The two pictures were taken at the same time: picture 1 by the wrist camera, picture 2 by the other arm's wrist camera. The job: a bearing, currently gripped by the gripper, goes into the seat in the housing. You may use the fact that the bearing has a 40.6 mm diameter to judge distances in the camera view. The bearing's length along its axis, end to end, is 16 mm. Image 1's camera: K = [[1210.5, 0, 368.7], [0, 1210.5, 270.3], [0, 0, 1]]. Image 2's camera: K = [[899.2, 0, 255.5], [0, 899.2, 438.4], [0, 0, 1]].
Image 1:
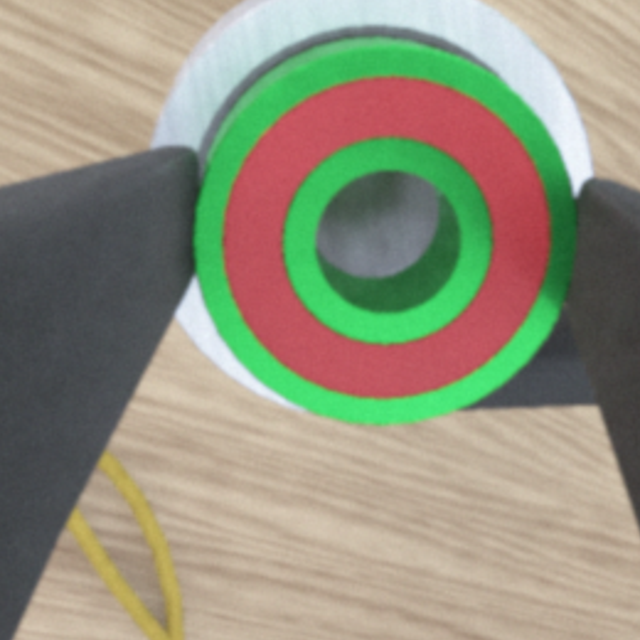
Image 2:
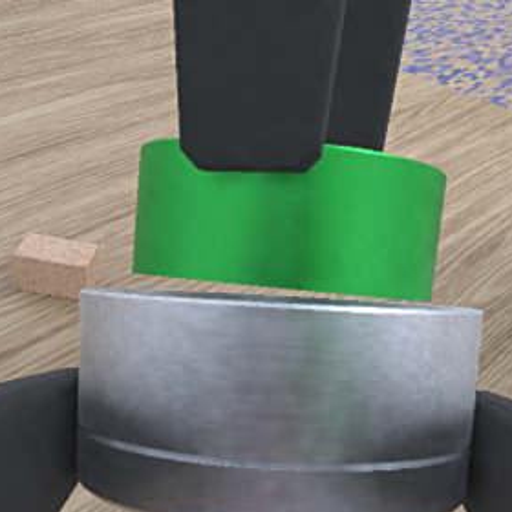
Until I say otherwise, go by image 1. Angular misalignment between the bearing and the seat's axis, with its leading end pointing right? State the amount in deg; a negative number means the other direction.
0
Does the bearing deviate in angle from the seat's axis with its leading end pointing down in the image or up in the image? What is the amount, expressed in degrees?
down, 2 degrees
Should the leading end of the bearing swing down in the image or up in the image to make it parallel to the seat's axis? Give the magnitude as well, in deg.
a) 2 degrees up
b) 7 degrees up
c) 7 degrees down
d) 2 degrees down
a
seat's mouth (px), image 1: (372, 210)
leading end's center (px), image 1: (373, 213)
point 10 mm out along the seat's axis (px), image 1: (382, 230)
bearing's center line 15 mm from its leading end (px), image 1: (387, 240)
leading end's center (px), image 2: (281, 287)
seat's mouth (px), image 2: (280, 298)
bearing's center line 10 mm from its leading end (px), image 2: (288, 212)
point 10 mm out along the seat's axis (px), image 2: (285, 223)
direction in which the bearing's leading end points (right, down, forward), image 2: [-0.09, 0.98, 0.18]
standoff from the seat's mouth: 1.5 mm
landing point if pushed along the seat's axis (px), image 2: (280, 298)
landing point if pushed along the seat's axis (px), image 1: (371, 210)
